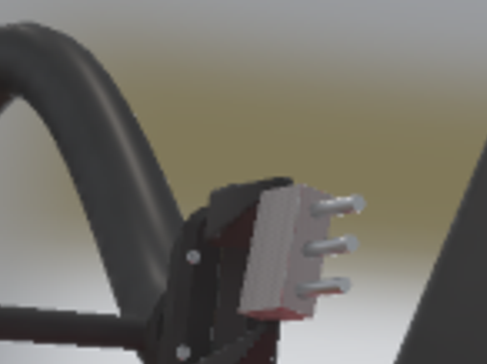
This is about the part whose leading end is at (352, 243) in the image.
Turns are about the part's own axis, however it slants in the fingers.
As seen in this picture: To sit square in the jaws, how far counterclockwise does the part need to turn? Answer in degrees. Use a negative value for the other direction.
6.6

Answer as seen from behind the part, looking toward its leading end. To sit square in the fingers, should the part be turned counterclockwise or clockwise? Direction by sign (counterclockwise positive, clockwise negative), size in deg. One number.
-6.6

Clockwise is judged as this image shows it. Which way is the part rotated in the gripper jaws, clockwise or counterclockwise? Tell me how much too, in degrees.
clockwise, 6.6°

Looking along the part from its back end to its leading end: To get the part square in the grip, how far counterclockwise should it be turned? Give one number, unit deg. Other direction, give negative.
-6.6
